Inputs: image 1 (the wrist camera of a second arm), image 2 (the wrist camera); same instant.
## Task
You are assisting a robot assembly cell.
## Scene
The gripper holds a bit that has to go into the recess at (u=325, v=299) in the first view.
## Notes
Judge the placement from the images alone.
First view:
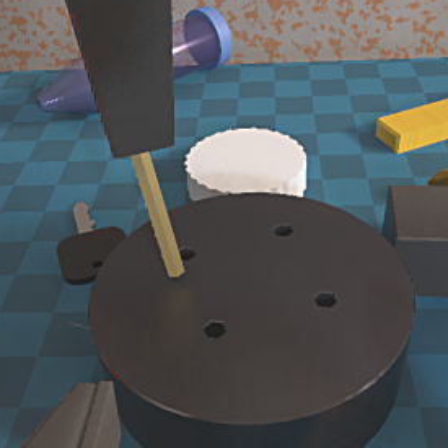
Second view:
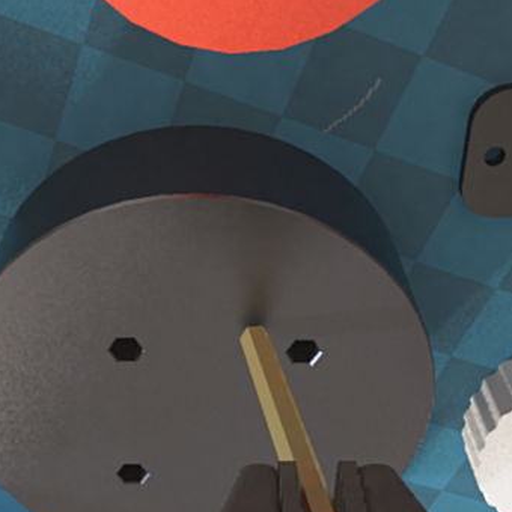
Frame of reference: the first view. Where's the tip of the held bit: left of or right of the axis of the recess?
Left

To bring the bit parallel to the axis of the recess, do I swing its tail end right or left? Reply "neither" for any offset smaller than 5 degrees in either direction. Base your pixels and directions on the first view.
Right

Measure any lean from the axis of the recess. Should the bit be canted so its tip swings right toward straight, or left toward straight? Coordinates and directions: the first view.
Left

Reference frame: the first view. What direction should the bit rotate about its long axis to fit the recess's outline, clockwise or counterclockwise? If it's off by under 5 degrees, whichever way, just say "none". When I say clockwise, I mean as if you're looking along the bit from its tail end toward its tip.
none

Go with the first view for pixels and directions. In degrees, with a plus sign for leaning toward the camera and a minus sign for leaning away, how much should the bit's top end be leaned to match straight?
+6°

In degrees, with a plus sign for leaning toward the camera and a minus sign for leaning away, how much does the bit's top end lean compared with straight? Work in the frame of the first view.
-6°

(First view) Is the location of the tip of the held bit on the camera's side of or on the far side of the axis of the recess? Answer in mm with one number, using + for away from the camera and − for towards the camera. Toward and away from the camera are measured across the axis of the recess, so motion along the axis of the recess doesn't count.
+11.7

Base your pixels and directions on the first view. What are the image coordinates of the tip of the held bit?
(176, 272)

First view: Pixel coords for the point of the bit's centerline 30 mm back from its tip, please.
(146, 177)

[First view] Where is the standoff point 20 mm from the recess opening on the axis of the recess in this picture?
(329, 241)

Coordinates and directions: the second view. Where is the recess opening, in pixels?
(132, 474)

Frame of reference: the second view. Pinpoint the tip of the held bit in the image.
(254, 336)

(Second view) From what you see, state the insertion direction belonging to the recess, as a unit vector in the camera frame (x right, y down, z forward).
[0.00, -0.56, 0.83]

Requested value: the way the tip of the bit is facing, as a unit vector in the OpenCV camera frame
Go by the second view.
[-0.13, -0.48, 0.87]

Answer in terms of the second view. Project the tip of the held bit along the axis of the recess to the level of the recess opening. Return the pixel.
(253, 330)

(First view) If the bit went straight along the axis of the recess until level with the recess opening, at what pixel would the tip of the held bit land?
(177, 277)

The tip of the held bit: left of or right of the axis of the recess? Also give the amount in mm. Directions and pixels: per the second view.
Right, 21.7 mm

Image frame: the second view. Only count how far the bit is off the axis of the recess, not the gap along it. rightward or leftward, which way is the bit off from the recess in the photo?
rightward
